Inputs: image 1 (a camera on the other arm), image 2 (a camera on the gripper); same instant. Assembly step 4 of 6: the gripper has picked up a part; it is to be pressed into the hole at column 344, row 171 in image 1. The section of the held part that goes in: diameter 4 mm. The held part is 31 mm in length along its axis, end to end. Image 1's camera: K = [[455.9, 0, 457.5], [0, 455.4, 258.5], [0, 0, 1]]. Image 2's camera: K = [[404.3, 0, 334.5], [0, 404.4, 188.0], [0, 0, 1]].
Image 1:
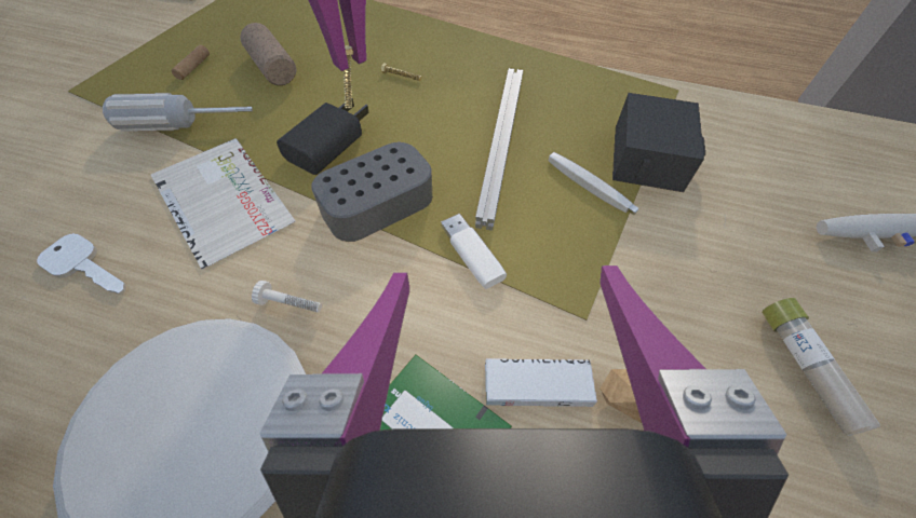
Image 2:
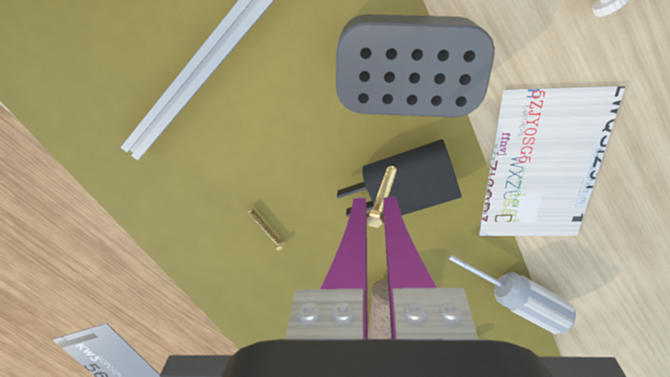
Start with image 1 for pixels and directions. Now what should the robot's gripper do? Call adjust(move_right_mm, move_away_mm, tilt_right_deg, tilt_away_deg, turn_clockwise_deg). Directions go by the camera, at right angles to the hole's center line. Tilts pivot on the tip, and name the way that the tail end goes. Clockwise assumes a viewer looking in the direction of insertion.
adjust(-10.7, -27.4, -11, -14, 0)
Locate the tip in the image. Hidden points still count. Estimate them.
(348, 106)
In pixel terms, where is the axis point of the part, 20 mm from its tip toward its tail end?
(347, 69)
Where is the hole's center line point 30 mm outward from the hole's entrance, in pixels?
(332, 128)
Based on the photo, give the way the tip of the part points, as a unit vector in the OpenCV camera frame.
[-0.12, 0.77, 0.63]
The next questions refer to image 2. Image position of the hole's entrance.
(436, 100)
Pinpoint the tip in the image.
(391, 169)
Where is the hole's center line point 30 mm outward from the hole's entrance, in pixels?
(448, 128)
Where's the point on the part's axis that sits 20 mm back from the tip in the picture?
(380, 201)
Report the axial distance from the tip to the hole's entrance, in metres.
0.021
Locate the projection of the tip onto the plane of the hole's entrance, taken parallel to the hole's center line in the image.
(389, 148)
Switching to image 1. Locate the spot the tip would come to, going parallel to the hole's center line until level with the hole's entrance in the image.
(354, 136)
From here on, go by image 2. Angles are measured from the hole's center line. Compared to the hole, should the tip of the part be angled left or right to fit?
Left.
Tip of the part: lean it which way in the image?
Left
